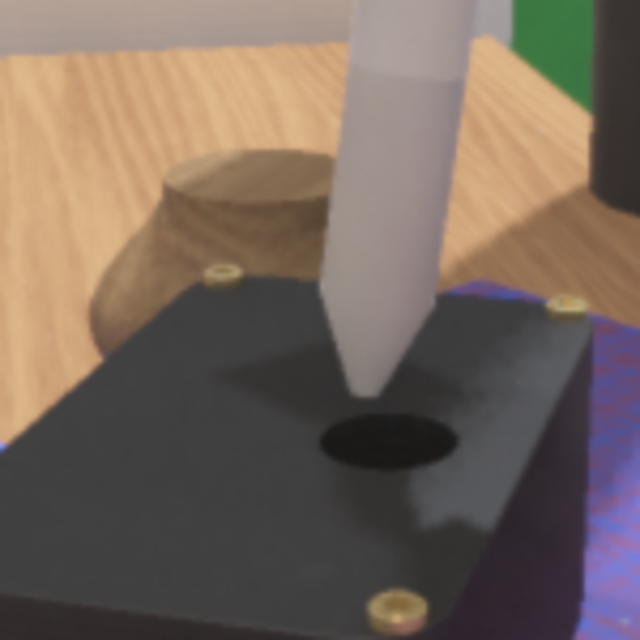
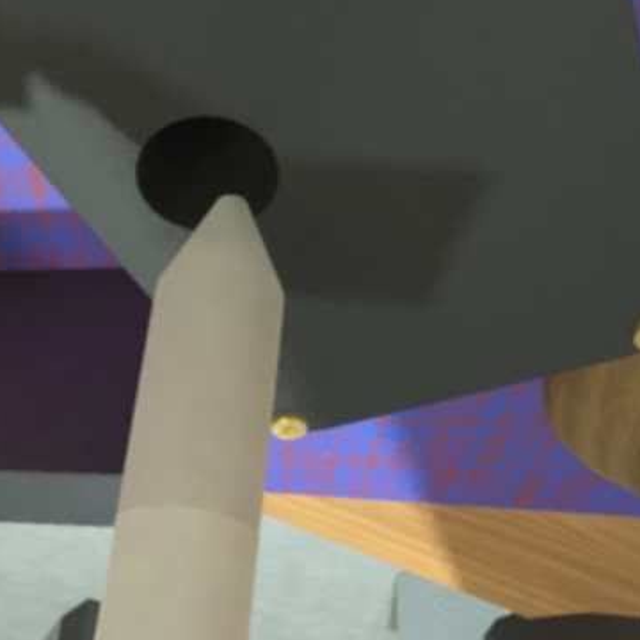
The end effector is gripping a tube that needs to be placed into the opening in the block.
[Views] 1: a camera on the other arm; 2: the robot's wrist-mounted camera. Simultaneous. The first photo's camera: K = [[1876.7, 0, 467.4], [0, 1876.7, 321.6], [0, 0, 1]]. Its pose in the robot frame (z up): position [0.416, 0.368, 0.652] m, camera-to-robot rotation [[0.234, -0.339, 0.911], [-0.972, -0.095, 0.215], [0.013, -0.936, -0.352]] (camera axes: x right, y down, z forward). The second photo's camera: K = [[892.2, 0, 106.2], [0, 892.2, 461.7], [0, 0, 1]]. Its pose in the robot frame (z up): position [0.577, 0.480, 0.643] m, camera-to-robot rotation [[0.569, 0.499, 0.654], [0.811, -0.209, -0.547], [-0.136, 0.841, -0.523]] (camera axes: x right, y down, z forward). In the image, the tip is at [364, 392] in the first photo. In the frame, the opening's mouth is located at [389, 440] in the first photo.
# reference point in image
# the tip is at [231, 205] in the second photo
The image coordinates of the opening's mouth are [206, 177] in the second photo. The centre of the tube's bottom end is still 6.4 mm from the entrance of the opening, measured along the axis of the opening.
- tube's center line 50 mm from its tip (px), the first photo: [412, 33]
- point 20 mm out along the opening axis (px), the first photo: [388, 305]
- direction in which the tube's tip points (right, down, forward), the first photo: [-0.14, 0.95, 0.28]
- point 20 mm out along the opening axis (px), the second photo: [193, 286]
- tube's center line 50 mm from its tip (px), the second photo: [181, 572]
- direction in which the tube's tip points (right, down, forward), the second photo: [0.17, -0.90, 0.39]
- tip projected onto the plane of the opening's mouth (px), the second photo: [234, 172]
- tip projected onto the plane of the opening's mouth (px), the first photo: [364, 434]
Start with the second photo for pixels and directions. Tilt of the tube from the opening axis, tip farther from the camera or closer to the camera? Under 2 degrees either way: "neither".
closer
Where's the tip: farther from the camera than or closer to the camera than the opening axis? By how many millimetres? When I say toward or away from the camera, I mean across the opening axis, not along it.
closer, 1.2 mm
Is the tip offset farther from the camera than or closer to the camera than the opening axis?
closer
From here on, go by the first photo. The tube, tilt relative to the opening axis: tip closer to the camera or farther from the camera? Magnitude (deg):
closer, 3.8 degrees
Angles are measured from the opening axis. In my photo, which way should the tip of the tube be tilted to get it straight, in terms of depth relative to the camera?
Away from the camera
